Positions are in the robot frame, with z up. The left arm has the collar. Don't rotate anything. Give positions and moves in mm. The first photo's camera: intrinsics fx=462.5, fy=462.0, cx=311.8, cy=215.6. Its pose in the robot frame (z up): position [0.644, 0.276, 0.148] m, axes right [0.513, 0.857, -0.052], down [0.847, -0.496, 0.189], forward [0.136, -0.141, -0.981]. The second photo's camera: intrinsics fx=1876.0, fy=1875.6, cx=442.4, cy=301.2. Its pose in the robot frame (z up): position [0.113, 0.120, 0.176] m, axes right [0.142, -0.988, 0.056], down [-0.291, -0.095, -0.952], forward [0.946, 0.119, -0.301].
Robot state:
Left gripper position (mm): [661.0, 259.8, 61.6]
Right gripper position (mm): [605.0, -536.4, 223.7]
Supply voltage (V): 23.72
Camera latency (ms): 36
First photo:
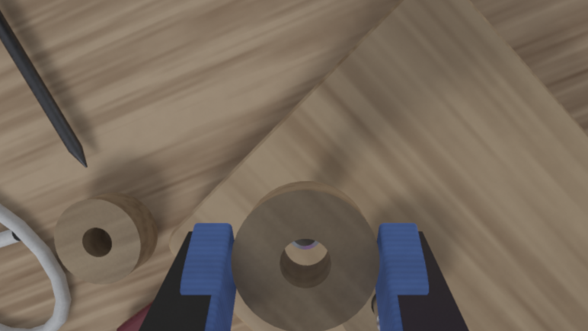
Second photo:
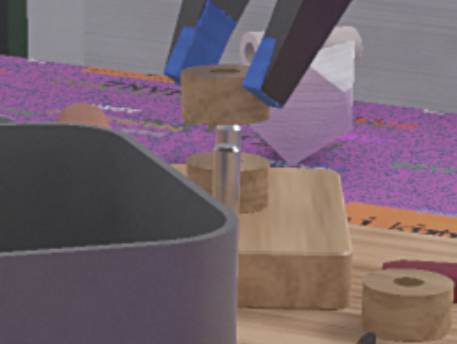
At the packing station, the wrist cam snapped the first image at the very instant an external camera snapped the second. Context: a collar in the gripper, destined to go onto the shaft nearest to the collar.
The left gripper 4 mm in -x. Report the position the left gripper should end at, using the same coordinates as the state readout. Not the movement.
[657.0, 259.8, 61.6]
